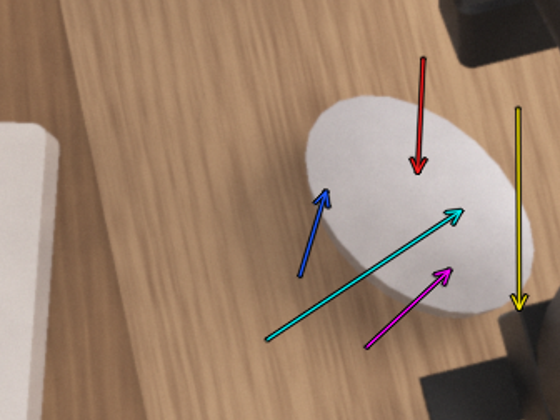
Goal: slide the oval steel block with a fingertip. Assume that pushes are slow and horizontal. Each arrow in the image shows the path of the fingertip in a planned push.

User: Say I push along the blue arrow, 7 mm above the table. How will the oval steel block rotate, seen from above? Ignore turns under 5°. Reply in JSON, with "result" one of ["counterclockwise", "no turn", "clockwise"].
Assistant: {"result": "clockwise"}
